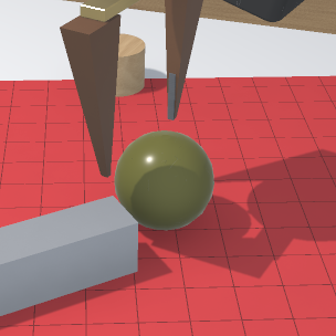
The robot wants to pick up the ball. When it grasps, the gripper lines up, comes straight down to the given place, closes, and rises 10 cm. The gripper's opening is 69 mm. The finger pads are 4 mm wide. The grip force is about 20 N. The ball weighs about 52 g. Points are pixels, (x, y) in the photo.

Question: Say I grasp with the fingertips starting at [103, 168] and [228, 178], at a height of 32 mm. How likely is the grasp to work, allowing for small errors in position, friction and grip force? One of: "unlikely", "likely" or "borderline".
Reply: likely
